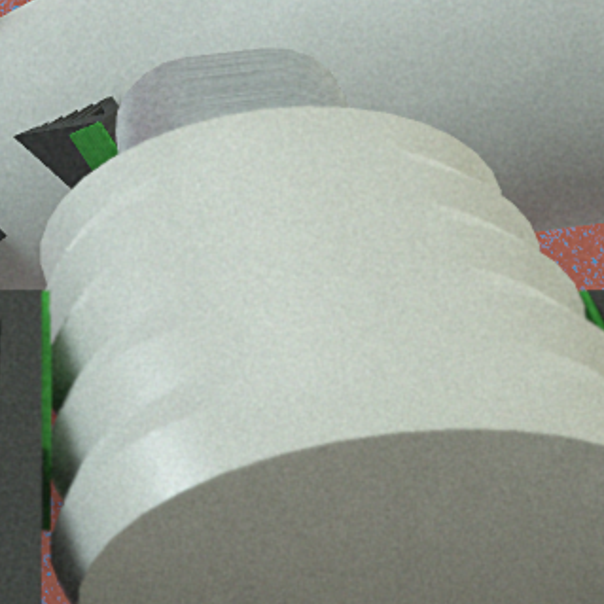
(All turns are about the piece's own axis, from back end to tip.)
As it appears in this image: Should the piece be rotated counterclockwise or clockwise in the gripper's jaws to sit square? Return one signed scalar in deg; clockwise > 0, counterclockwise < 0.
7
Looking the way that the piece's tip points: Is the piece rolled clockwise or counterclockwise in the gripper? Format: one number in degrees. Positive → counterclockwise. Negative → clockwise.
7
